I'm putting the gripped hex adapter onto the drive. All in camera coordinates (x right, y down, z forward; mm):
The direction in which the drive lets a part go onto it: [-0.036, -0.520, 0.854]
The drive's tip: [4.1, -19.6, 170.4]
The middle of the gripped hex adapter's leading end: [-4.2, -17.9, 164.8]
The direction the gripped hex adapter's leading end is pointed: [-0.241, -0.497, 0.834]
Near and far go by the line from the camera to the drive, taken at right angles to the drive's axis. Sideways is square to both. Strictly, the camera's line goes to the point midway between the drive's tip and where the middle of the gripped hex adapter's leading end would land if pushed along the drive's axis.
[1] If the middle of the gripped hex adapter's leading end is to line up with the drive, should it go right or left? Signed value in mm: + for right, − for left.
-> 8.4

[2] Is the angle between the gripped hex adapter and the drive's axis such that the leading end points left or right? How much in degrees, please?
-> left, 12°

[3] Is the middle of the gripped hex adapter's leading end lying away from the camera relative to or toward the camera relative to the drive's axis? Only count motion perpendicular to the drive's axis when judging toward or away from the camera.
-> toward
